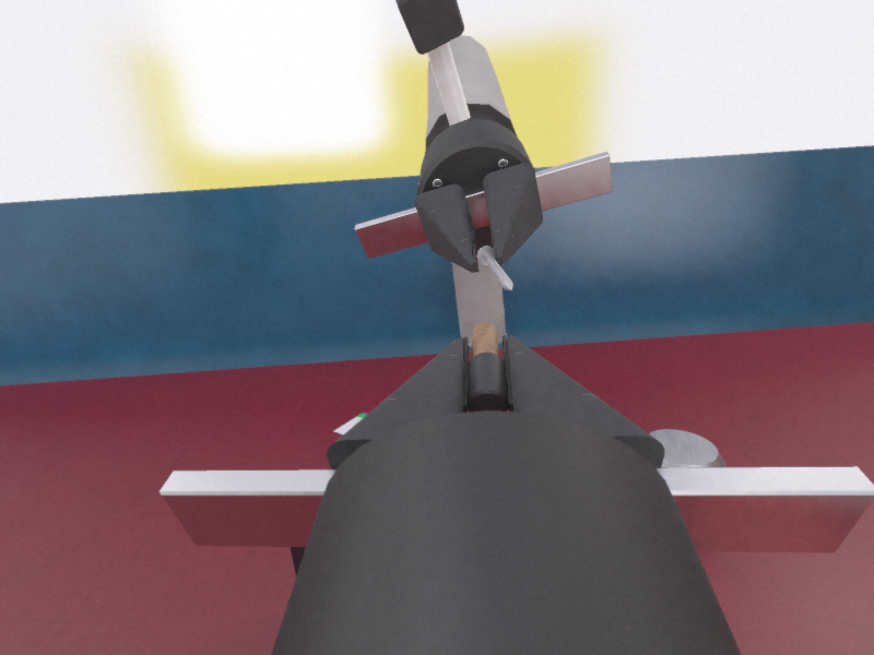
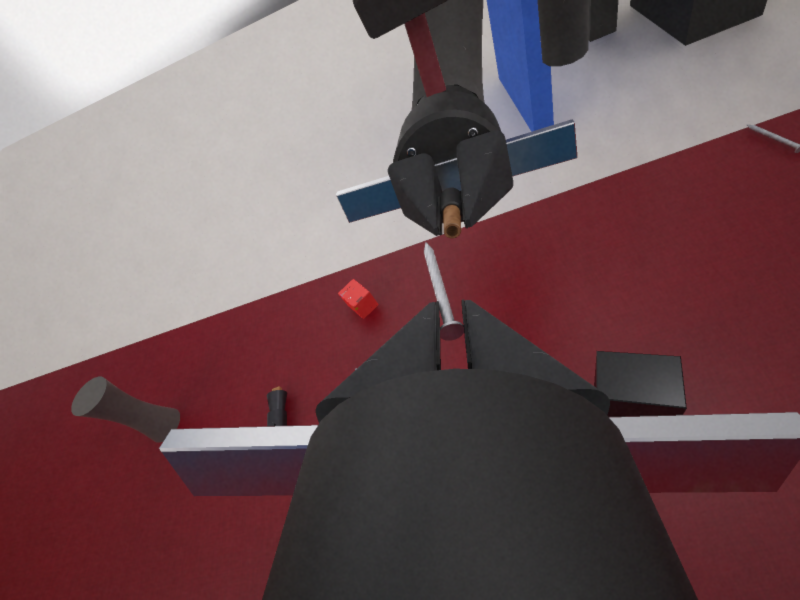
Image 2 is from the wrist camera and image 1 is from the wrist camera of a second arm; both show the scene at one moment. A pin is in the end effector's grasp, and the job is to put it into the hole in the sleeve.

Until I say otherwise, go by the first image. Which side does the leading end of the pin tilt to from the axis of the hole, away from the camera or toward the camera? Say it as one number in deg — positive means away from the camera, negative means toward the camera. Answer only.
-9

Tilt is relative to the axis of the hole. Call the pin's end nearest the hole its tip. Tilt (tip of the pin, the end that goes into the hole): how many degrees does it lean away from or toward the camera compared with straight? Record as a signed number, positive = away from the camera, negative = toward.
-9°

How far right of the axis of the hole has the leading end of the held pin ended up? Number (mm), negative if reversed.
9.9

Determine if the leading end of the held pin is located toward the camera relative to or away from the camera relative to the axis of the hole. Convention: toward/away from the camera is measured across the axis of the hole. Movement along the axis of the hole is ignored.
toward

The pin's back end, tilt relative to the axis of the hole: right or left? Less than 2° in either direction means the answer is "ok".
left

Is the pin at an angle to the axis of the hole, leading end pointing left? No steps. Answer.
no
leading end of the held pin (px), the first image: (511, 290)
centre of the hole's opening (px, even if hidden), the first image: (485, 332)
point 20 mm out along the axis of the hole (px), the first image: (483, 300)
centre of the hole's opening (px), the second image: (452, 231)
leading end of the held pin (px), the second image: (426, 243)
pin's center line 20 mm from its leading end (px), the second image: (435, 275)
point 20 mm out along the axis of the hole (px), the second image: (453, 256)
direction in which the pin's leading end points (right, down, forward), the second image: [-0.13, -0.70, 0.71]
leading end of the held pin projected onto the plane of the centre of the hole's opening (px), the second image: (427, 224)
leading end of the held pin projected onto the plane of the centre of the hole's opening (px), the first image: (515, 314)
